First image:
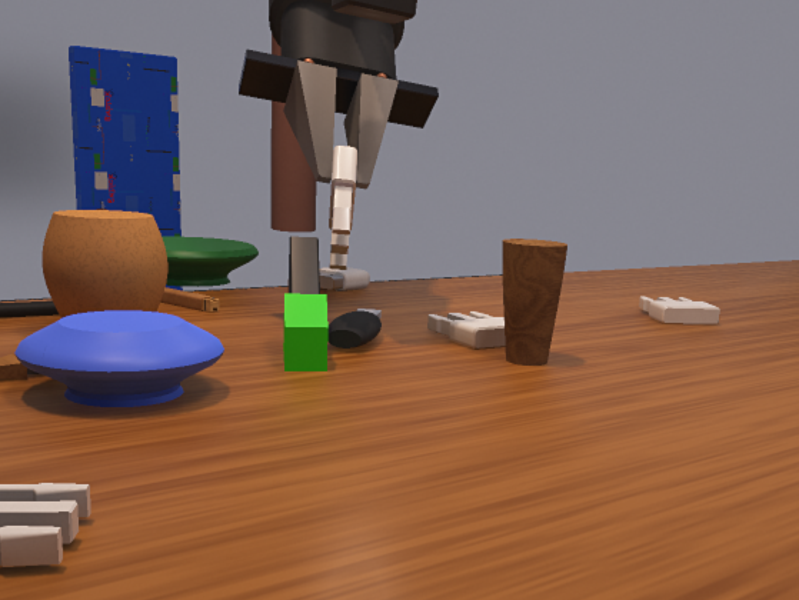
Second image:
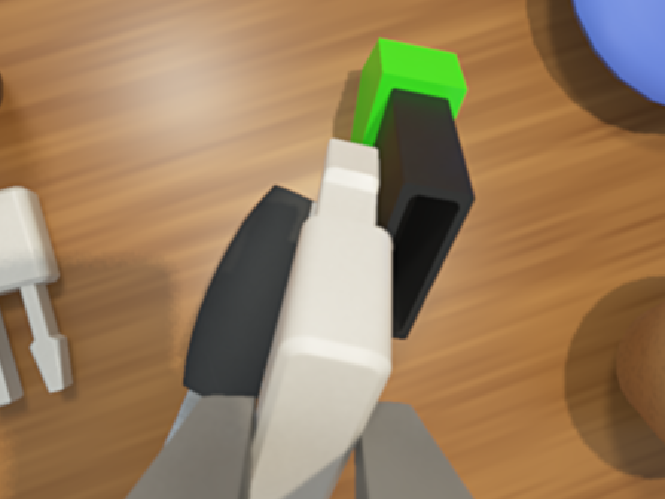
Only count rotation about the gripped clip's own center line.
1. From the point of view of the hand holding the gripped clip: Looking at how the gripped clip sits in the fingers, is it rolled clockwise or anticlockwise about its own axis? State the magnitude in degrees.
10° clockwise
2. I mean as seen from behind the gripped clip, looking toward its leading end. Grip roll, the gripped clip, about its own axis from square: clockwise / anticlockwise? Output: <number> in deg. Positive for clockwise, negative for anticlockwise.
+10
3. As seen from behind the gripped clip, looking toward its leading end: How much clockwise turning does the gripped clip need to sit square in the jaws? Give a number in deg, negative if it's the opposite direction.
-10
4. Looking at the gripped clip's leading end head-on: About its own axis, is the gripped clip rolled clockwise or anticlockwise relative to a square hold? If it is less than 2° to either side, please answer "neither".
Anticlockwise
